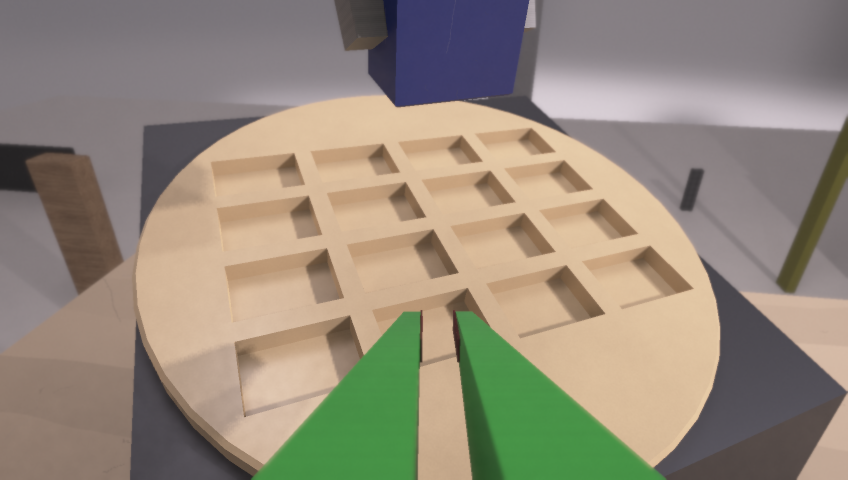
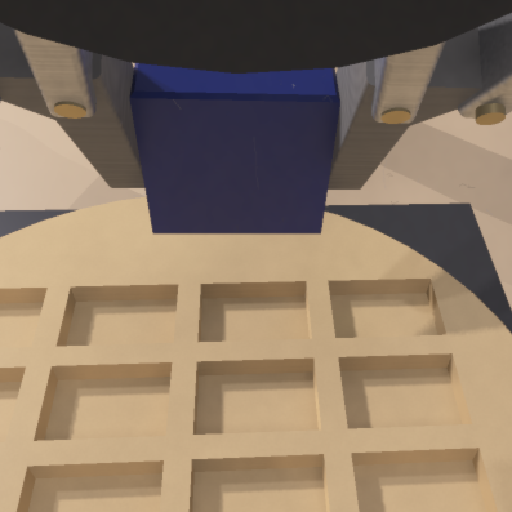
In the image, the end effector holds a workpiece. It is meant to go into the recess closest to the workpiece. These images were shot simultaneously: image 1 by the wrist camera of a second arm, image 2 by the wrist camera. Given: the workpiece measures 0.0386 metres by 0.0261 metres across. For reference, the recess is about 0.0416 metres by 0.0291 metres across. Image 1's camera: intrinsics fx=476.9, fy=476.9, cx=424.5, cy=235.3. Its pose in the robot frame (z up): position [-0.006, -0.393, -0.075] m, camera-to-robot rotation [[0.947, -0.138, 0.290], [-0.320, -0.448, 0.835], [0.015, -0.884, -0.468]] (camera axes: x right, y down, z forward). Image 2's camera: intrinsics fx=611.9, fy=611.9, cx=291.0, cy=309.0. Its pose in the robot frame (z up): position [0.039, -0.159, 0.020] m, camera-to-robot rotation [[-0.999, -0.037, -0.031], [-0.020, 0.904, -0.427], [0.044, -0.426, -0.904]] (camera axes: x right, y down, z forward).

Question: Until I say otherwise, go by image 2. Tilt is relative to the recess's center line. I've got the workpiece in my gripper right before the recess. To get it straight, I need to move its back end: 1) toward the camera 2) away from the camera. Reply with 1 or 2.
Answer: 2
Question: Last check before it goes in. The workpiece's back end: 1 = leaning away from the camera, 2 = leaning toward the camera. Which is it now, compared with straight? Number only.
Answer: 2
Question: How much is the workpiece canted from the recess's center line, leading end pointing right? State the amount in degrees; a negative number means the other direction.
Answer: -1.7
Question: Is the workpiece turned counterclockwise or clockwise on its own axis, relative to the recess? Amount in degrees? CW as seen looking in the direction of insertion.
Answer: counterclockwise, 0.2 degrees
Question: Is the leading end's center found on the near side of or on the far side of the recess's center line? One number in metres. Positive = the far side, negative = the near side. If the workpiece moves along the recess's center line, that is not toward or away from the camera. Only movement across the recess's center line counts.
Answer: 0.0042
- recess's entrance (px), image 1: (402, 258)
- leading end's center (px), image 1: (438, 86)
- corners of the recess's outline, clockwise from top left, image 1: (346, 244), (433, 229), (459, 273), (365, 293)
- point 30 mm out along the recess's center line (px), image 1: (408, 205)
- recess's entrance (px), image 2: (256, 394)
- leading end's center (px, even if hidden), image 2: (237, 197)
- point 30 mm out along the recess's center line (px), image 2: (255, 340)
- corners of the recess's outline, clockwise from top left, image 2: (196, 361), (314, 357), (321, 429), (193, 434)
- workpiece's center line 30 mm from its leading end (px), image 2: (236, 88)
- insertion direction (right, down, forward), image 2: [-0.03, 0.65, 0.76]
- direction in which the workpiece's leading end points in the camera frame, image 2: [-0.06, 0.59, 0.81]
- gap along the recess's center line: 0.0813 m
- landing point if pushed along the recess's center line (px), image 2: (246, 384)
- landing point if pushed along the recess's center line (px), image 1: (412, 263)
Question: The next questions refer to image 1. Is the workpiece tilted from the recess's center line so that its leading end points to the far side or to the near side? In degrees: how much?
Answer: near side, 3.6 degrees
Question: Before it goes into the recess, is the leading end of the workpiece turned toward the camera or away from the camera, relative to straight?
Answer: toward
